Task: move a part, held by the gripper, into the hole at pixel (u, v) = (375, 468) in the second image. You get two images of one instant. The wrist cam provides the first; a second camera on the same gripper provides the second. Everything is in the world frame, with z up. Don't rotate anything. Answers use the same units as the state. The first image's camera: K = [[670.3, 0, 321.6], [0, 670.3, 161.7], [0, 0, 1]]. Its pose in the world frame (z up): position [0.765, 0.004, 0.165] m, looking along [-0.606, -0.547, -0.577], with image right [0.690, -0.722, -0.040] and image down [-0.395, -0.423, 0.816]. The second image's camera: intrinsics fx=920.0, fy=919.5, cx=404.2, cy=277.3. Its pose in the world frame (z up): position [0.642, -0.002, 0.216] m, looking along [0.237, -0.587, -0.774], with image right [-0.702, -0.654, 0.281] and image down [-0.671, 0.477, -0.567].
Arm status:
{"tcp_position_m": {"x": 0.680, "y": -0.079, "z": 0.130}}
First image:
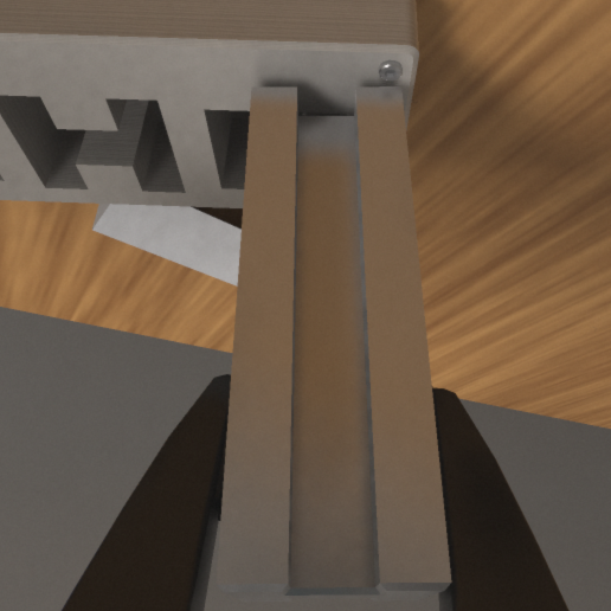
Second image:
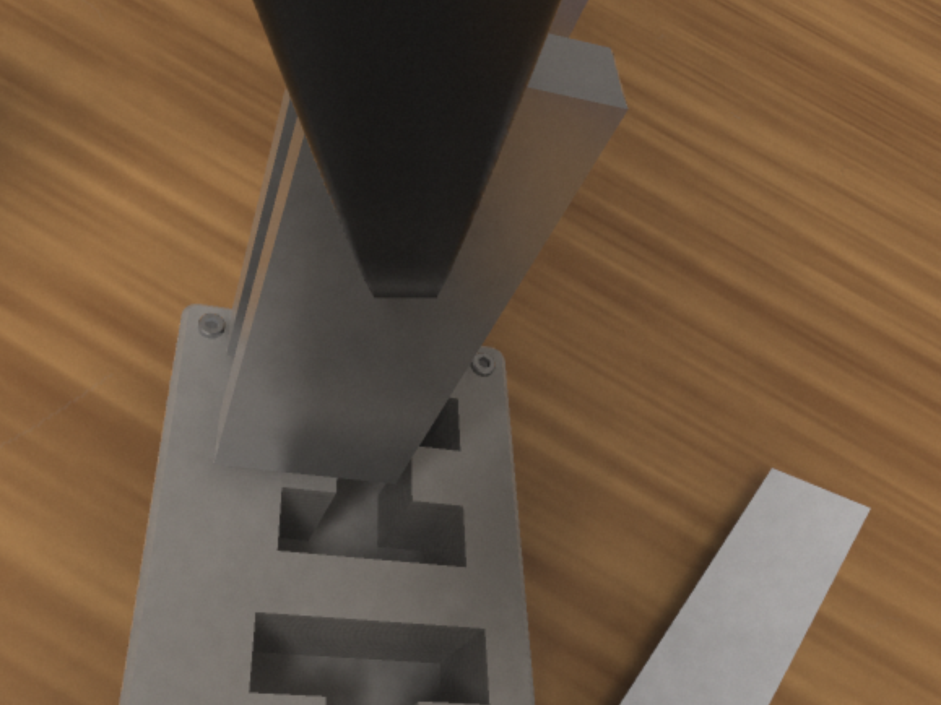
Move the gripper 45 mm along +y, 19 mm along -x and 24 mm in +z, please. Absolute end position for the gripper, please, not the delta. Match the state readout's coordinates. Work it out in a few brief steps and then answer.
Now at {"x": 0.680, "y": -0.079, "z": 0.130}
Move by {"x": -0.019, "y": 0.045, "z": 0.024}
x: 0.680 - 0.019 = 0.661
y: -0.079 + 0.045 = -0.034
z: 0.130 + 0.024 = 0.154
So: {"x": 0.661, "y": -0.034, "z": 0.154}
